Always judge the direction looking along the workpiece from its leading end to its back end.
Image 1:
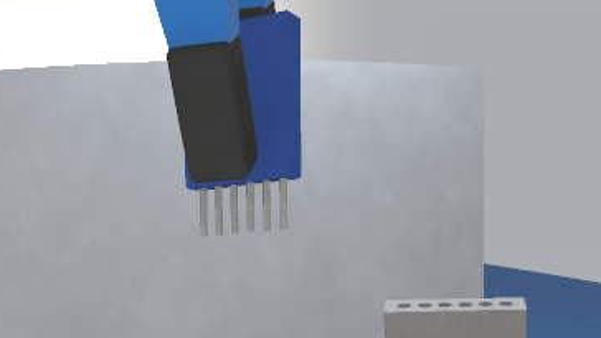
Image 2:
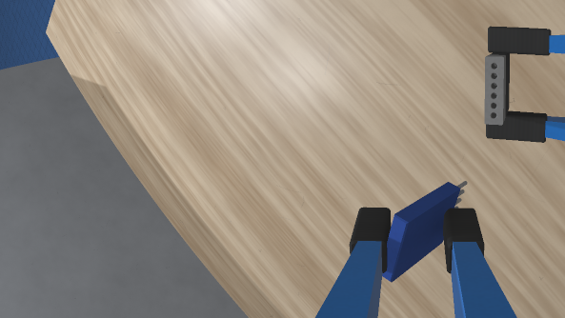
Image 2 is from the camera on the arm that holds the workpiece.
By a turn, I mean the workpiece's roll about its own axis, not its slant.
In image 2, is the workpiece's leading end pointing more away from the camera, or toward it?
away
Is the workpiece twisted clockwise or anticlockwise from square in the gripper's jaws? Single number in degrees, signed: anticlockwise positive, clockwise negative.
+16
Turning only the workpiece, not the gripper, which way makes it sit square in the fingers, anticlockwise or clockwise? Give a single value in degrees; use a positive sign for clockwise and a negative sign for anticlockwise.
+16
